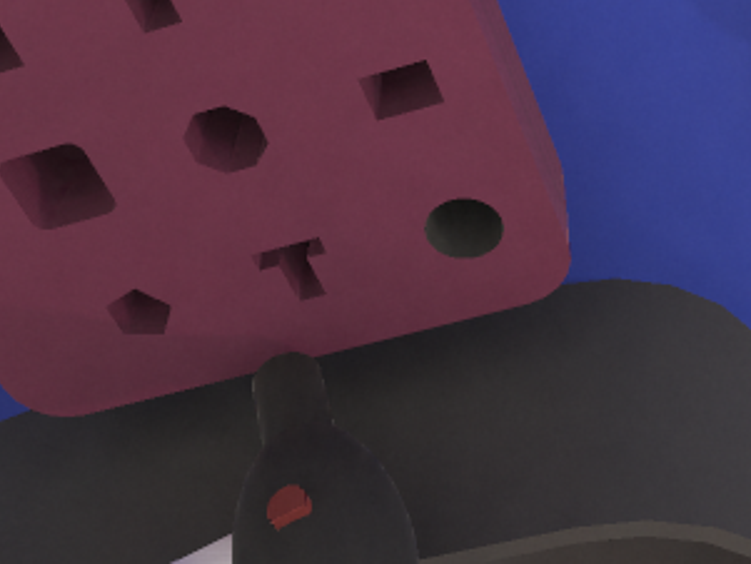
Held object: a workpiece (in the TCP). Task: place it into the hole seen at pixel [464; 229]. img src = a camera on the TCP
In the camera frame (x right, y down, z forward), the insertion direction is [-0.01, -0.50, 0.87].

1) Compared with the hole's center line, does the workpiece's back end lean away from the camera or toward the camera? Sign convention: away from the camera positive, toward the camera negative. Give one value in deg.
-4
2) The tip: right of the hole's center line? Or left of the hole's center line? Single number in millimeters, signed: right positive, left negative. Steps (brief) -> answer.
Tip at [286, 377], hole at [464, 229]
Gap along the axis ≈ 2.6 mm
Pushed straight in, it lands at [289, 359]
Its miss has a component of 160.6 px left
Scale that way ≈ 8.88 px/mm
Offset = 160.6 / 8.88 = 18.1 mm
Answer: -18.1
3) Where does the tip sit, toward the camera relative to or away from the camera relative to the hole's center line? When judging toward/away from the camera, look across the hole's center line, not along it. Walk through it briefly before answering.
Tip at [286, 377], hole at [464, 229]
Gap along the axis ≈ 2.6 mm
Pushed straight in, it lands at [289, 359]
Its miss has a component of 144.2 px away from the camera
Scale that way ≈ 6.51 px/mm
Offset = 144.2 / 6.51 = 22.2 mm
Answer: away
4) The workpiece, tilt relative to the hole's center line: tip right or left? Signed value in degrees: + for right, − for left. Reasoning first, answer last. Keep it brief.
Tip at [286, 377]
20 mm back along its center line: [317, 520]
If it were straight, that would be at [260, 531]
The difference has a component of 55.7 px right
At about 9.92 px/mm, that's 55.7 / 9.92 = 5.6 mm
Its back end leans asin(5.6 / 20) = 16° that way, so its tip points left
Answer: -16
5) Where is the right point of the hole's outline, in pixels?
[503, 232]
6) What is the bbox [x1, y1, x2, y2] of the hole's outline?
[424, 198, 503, 258]
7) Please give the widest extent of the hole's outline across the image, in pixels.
79
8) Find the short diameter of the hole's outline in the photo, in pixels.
60
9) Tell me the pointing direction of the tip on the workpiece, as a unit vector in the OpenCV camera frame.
[-0.29, -0.46, 0.84]
